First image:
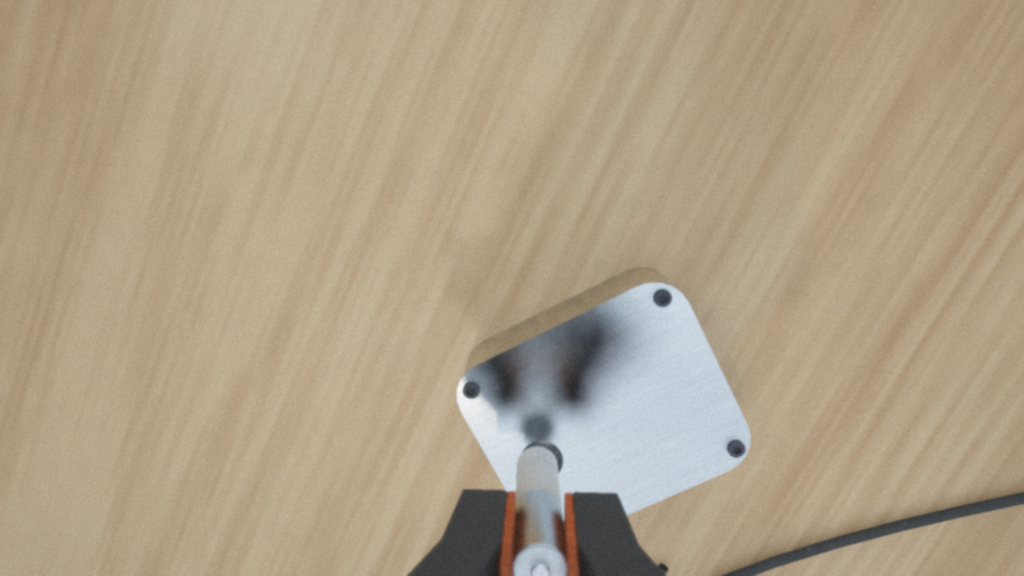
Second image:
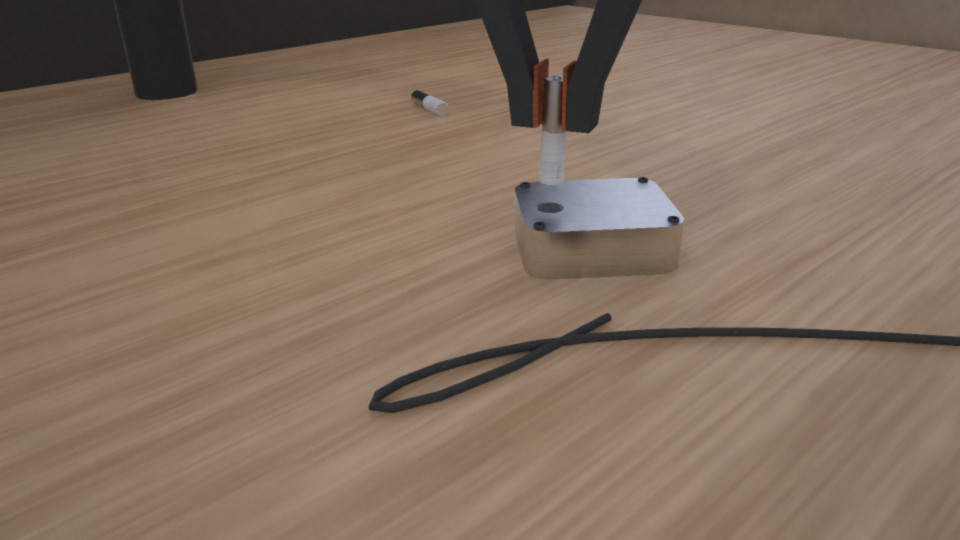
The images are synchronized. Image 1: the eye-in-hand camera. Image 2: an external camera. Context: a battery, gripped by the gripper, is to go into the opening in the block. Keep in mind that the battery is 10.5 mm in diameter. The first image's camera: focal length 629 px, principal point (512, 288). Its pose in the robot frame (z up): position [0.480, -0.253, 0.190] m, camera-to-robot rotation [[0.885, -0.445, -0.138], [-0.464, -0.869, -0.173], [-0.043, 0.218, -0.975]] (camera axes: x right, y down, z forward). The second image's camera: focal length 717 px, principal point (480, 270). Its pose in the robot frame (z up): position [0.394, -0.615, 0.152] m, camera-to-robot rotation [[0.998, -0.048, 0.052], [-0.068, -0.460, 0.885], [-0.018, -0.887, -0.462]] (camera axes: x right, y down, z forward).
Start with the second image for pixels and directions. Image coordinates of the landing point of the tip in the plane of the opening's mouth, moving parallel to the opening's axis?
(550, 203)
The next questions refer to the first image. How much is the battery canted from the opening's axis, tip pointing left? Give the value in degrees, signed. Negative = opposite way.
1
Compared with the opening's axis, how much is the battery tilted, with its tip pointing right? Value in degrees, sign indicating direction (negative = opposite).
-1
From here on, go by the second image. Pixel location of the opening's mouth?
(549, 207)
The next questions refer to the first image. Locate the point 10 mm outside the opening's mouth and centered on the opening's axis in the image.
(541, 479)
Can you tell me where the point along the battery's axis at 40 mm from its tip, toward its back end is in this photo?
(540, 557)
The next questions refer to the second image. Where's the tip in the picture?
(550, 181)
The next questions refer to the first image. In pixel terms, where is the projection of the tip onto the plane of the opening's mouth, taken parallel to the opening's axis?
(537, 446)
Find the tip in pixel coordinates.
(536, 465)
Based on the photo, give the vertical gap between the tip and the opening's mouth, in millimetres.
10.3 mm
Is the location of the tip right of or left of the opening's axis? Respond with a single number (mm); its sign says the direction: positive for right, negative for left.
-1.3
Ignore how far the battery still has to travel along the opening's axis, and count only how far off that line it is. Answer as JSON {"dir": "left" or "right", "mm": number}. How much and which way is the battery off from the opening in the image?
{"dir": "left", "mm": 1.3}
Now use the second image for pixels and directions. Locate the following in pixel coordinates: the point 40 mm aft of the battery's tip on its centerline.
(556, 88)
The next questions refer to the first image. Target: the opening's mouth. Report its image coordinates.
(541, 460)
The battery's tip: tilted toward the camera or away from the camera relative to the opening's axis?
Away
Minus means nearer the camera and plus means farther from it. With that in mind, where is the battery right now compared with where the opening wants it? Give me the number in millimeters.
-4.3 mm
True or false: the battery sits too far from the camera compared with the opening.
False
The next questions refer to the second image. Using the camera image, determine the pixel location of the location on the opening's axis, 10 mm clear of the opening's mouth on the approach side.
(550, 186)
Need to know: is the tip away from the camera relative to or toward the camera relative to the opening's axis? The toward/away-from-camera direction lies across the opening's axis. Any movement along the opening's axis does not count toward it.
Away
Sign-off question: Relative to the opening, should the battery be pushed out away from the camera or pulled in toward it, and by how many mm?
In toward the camera, 4.5 mm
